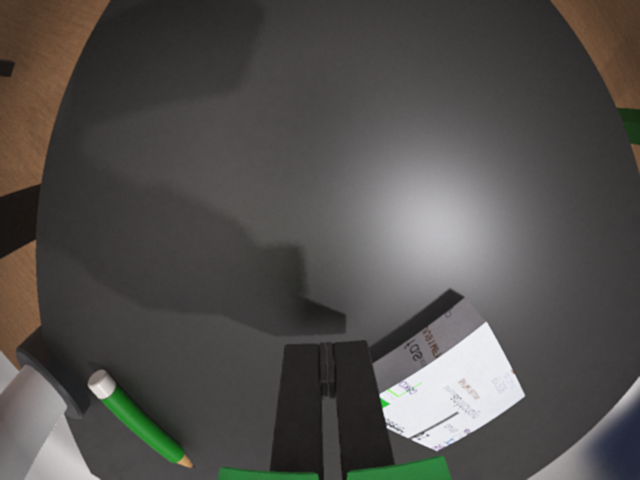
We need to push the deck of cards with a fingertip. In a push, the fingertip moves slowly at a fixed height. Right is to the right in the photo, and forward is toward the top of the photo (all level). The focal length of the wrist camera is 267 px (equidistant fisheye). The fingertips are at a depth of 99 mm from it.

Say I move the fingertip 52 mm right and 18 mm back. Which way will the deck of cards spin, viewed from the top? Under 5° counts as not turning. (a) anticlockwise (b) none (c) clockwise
c
